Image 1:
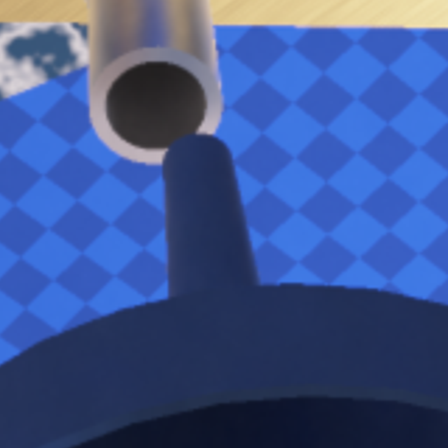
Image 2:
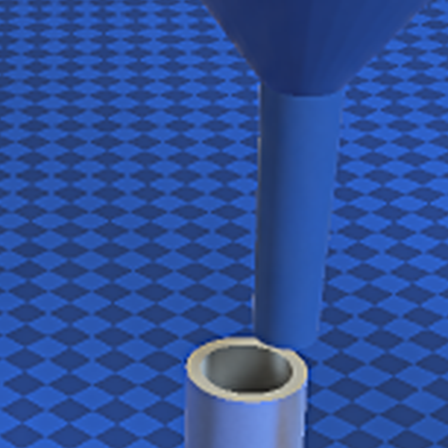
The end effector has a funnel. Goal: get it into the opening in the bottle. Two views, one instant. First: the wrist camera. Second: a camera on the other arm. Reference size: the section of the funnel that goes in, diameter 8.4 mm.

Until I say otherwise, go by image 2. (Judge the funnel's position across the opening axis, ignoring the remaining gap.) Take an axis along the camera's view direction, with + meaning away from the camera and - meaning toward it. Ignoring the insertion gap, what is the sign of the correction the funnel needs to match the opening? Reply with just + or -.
+
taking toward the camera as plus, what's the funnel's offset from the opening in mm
+2.5 mm
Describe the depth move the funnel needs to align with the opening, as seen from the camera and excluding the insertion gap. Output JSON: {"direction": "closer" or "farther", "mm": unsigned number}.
{"direction": "farther", "mm": 2.5}
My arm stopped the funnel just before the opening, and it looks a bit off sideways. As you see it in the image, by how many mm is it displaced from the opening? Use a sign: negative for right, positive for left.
-3.9 mm
